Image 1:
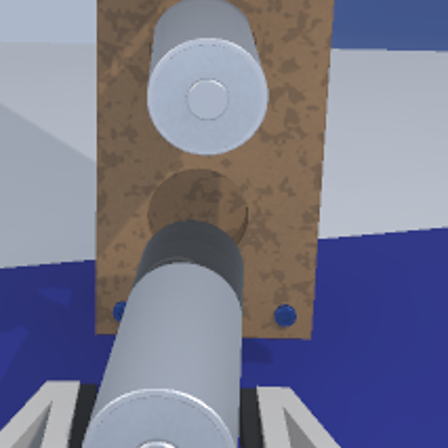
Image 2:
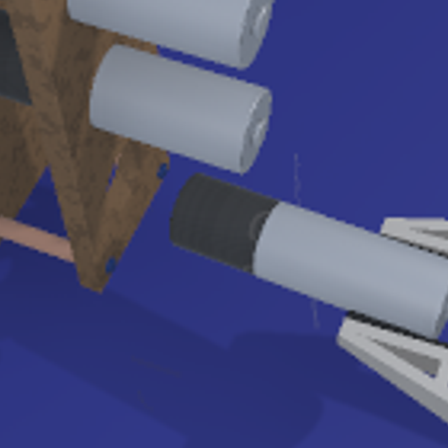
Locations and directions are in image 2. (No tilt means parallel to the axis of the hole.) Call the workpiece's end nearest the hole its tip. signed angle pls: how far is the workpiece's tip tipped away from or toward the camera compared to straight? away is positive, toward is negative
+6°

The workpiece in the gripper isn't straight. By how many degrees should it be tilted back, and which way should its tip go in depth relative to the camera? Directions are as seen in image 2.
6°, tip toward the camera

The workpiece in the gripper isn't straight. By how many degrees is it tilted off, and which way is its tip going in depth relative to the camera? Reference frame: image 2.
6°, tip away from the camera

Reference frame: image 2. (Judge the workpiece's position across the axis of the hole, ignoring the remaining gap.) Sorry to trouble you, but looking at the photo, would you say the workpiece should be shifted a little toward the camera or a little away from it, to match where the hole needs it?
toward

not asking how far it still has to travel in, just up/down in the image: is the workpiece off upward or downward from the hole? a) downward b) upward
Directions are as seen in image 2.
a

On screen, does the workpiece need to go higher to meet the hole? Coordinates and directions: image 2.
Yes
